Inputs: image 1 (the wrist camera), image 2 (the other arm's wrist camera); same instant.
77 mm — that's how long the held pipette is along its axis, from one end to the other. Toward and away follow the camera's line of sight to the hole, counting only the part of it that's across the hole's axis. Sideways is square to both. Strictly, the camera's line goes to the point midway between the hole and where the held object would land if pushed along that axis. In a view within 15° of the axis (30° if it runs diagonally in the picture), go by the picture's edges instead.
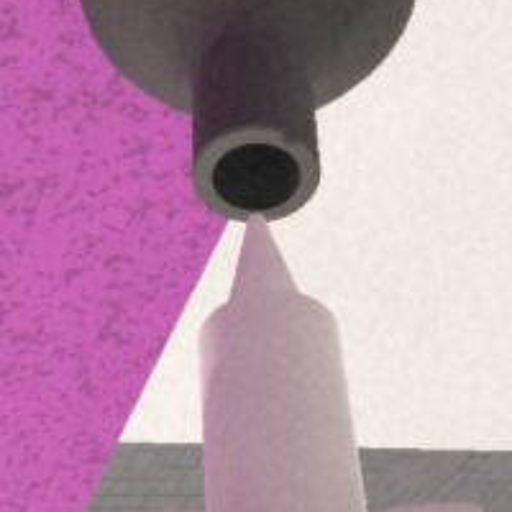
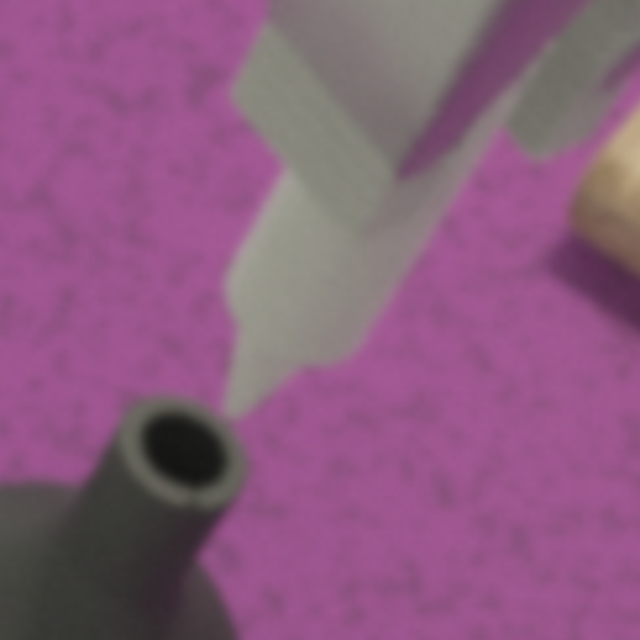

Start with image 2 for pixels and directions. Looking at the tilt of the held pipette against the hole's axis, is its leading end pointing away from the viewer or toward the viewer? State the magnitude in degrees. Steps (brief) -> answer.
If it were straight, the held pipette would be seen about 44° from end-on
It's seen about 42° from end-on
Its tail end leans 44 - 42 = 2° toward the viewer, so its leading end points away from the viewer
Answer: 2° away
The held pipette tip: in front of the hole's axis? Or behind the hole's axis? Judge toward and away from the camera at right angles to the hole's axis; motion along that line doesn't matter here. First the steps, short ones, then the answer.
Image 2: leading end at (233, 410), hole at (184, 450)
Image 1: leading end at (256, 220), hole at (256, 177)
Let g be the gap along the axis, d the offset away from image 2's camera, and s the offset to the right in image 2
s ≈ 2.3 mm
In image 2 it looks 6.5 mm out along the axis: 0.68 g + 0.73 d = 6.5
In image 1 it looks -0.2 mm across the axis (right is positive): -0.93 d - 0.37 s = -0.2
Solving: g = 10.3 mm, d = -0.7 mm
Answer: In front
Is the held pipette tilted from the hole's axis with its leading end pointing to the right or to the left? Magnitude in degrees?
1° right
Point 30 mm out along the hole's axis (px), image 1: (263, 358)
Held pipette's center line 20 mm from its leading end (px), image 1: (269, 345)
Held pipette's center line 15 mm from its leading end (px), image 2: (282, 328)
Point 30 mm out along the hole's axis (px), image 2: (287, 281)
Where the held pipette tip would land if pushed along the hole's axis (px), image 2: (199, 465)
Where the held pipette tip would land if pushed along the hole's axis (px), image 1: (253, 162)
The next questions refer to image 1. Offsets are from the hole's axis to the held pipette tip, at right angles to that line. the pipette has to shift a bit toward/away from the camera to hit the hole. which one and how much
away, 2.4 mm
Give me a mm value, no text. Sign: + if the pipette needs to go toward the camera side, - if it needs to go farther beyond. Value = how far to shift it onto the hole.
-2.4
